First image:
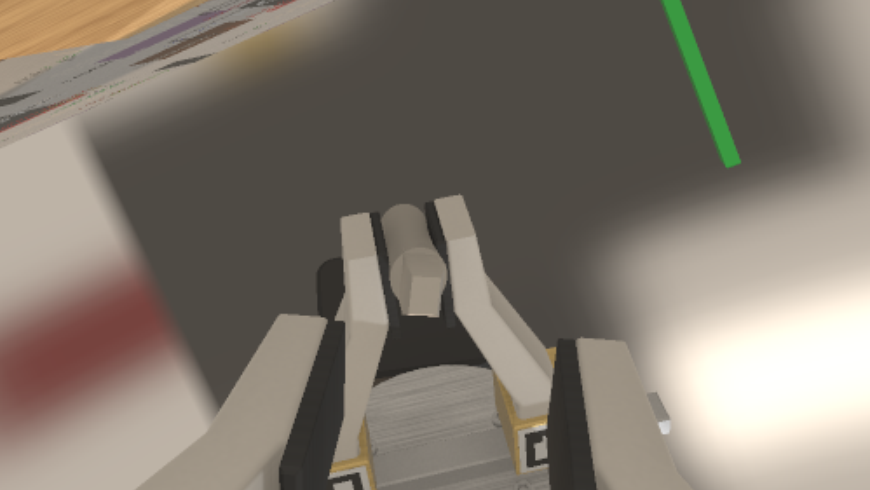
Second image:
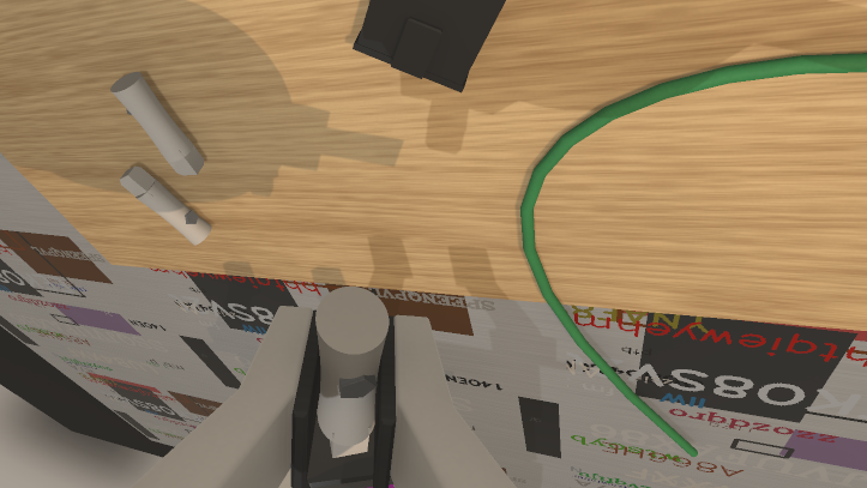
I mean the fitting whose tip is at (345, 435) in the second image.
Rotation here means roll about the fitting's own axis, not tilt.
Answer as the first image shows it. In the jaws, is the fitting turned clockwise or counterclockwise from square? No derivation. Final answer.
Clockwise
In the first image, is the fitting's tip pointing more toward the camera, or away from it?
Toward
